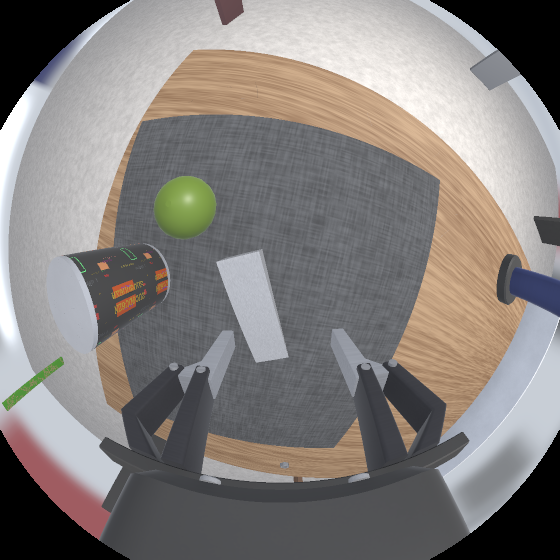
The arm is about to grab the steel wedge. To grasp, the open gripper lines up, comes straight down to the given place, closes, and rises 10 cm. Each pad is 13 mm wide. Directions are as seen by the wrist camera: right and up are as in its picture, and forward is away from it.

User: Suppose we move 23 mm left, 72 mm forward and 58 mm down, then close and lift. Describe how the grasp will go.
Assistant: The fingers miss it, and close on air.

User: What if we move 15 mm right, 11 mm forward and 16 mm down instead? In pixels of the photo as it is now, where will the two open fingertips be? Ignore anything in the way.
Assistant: (258, 355) and (345, 352)

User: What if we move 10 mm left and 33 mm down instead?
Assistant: (223, 380) and (314, 380)

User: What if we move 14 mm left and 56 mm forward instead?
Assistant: (233, 321) and (302, 321)
